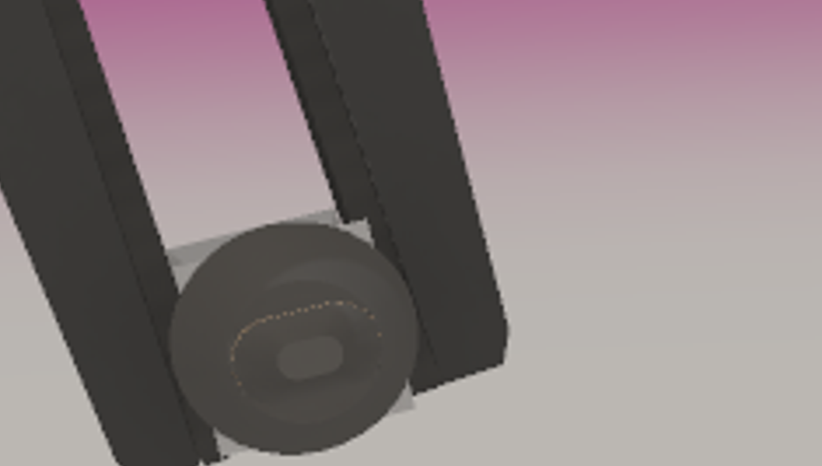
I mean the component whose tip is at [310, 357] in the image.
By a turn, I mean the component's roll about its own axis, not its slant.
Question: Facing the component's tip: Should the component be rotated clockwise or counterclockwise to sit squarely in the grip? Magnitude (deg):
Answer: 5 degrees counterclockwise
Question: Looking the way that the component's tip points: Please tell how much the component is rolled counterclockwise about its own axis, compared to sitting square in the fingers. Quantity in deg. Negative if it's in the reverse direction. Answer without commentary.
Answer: 5
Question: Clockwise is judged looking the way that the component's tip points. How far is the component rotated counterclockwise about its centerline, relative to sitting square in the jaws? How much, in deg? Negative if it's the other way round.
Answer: 5
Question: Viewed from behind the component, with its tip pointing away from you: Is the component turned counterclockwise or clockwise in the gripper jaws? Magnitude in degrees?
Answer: 5 degrees counterclockwise
